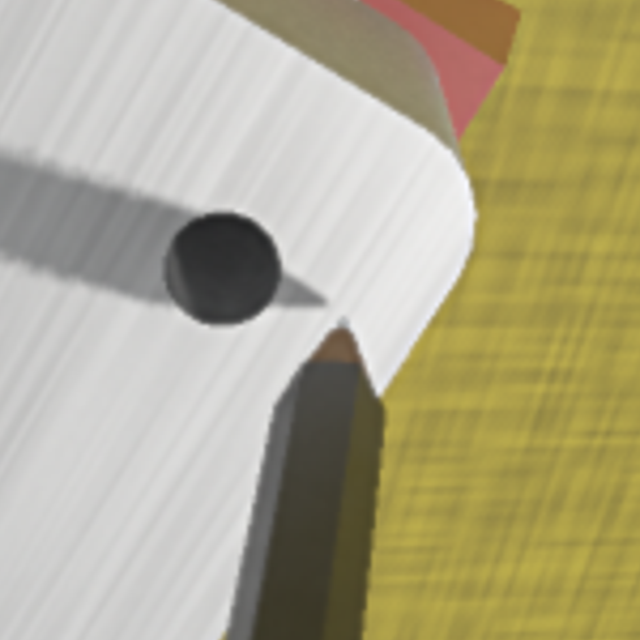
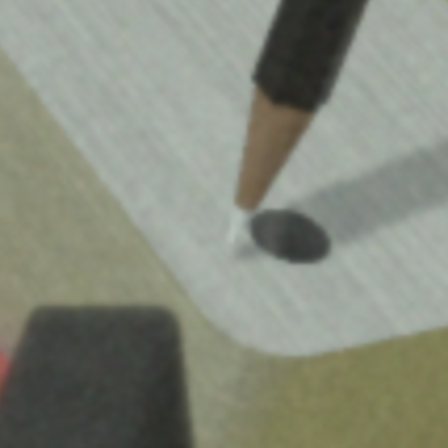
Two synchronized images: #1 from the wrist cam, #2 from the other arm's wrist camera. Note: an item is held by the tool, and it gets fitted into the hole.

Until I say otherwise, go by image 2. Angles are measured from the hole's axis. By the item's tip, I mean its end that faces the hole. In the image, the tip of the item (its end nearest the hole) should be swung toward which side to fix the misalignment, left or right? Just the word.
right

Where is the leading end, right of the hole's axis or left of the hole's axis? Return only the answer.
Left

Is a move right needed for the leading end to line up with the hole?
Yes

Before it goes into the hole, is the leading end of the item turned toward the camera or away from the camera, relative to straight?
toward

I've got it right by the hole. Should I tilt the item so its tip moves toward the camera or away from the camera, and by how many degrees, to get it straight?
Tip away from the camera, 5°

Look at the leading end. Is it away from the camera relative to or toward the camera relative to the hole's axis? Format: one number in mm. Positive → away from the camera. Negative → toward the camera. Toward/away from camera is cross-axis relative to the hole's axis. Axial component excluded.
-8.1

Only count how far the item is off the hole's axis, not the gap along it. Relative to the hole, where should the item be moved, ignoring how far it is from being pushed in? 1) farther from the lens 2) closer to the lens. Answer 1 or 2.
1

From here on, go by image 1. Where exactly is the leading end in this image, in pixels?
(343, 321)

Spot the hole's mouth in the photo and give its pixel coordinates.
(222, 270)

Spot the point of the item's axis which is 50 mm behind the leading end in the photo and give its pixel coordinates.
(300, 595)

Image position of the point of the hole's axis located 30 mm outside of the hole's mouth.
(224, 413)

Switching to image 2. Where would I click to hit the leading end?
(231, 241)

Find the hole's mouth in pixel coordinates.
(290, 236)

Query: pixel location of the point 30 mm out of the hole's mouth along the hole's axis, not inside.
(374, 5)

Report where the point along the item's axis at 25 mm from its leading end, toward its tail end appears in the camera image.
(311, 35)

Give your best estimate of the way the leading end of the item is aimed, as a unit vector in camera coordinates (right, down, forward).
[-0.39, 0.77, 0.51]

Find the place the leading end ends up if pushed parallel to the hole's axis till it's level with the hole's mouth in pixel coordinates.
(224, 262)

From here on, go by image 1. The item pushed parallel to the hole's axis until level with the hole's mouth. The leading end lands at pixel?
(342, 309)
